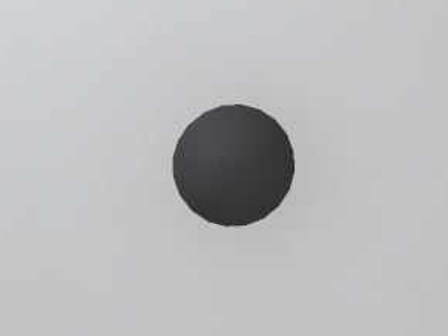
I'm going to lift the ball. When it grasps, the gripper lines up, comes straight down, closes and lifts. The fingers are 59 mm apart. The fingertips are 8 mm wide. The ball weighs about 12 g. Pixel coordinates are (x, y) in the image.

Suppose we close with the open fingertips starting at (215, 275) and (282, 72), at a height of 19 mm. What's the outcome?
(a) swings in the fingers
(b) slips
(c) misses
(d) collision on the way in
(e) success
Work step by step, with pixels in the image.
Way in: clear.
The fingers overlap it by 15 mm from their tips.
Width at the pads: 32 mm
Once gripped, the pads press on it about 15° from head-on.
Weight: about 12 g
Center of mass: (234, 164), 5 mm horizontally from the middle of where it's gripped
The pads can hold that.
Answer: e
